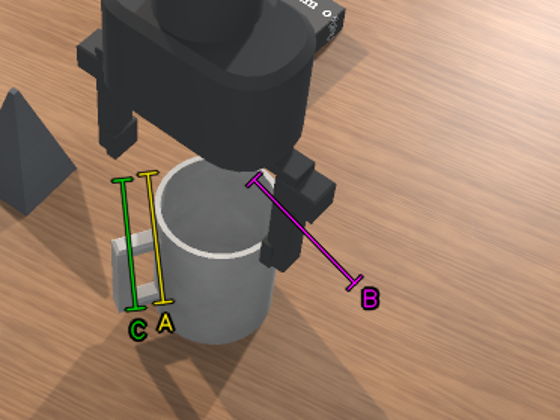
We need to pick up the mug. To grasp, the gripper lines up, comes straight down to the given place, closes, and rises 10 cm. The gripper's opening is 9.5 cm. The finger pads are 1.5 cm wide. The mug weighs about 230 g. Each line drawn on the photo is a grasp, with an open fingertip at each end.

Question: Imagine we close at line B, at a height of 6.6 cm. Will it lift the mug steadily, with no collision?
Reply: No.
